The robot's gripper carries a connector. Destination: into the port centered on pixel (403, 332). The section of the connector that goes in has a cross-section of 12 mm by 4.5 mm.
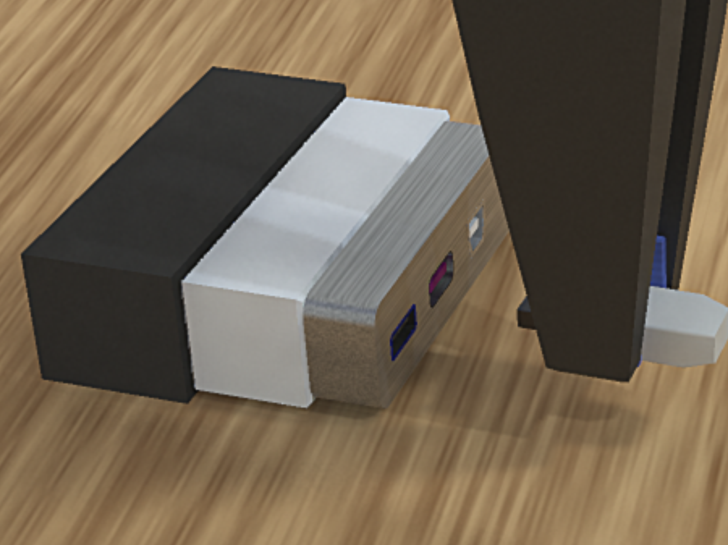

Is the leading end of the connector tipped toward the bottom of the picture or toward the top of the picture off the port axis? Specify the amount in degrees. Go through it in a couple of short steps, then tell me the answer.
Leading end at [526, 303]
30 mm back along its center line: [666, 326]
If it were straight, that would be at [667, 324]
The difference has a component of 1.9 px toward the bottom of the picture
At about 4.96 px/mm, that's 1.9 / 4.96 = 0.4 mm
Its rear end leans asin(0.4 / 30) = 1° that way, so its leading end points toward the top of the picture
=> up, 1°

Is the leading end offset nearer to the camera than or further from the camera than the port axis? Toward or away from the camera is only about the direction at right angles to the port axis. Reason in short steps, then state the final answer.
Leading end at [526, 303], port at [403, 332]
Gap along the axis ≈ 26.9 mm
Pushed straight in, it lands at [404, 284]
Its miss has a component of 6.6 px nearer to the camera
Scale that way ≈ 1.67 px/mm
Offset = 6.6 / 1.67 = 4.0 mm
=> nearer

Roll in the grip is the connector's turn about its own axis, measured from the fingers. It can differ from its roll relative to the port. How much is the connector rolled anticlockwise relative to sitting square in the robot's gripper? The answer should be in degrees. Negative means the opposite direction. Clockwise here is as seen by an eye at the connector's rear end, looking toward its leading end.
-2

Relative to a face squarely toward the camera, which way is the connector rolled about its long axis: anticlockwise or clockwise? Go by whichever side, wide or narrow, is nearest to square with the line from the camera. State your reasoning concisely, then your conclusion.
Across its leading end, its midline runs from [526, 294] to [527, 312]
Square to the camera, that would run from [528, 292] to [525, 314]
So it's rolled about 34° anticlockwise
=> anticlockwise
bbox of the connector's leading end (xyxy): [516, 279, 537, 327]
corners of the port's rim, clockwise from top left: [413, 307], [415, 326], [393, 357], [391, 338]
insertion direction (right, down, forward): [-0.96, -0.13, 0.25]
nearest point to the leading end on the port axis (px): [525, 351]
